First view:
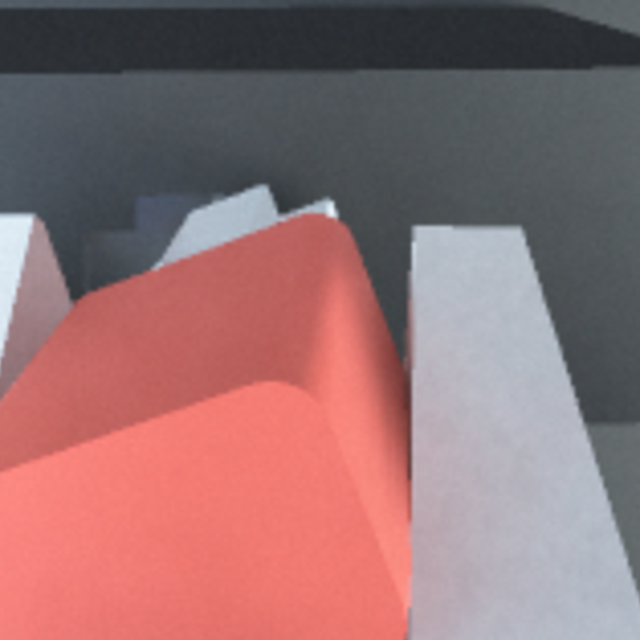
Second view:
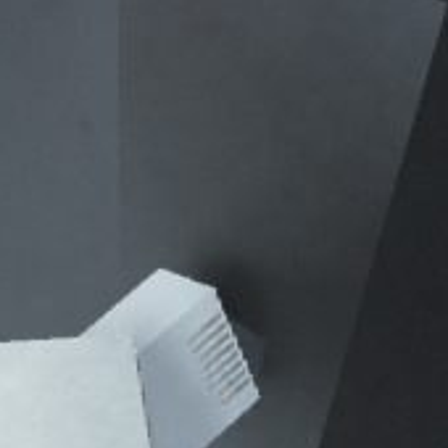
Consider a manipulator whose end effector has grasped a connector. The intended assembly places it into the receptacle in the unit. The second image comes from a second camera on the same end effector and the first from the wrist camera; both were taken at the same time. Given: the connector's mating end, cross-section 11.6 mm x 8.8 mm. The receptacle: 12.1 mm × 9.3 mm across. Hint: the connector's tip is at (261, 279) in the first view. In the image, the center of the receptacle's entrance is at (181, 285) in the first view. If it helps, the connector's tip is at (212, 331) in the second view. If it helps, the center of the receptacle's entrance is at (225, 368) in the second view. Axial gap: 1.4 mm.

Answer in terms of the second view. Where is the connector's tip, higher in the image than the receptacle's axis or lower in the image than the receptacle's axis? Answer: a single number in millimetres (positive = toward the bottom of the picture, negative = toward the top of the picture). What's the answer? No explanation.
-3.1

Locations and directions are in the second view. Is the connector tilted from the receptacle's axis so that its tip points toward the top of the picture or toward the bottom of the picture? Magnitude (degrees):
up, 5 degrees

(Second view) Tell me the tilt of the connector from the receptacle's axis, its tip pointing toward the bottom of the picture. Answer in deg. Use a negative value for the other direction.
-5

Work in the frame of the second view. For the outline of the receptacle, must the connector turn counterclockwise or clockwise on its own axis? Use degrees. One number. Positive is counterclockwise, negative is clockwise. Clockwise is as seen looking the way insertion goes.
-22

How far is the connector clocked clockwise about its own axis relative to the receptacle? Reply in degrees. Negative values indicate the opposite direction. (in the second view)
-22

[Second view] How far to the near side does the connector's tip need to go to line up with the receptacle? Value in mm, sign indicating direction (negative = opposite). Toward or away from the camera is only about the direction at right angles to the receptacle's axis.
-3.9

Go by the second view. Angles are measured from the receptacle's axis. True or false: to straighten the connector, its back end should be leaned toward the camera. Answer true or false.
true

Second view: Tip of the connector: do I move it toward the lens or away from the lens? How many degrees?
Away from the lens, 10°
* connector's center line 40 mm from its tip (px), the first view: (163, 573)
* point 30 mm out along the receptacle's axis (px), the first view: (221, 479)
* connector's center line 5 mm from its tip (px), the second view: (167, 371)
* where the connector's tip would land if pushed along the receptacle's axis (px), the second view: (224, 323)
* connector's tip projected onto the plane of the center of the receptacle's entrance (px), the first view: (259, 273)
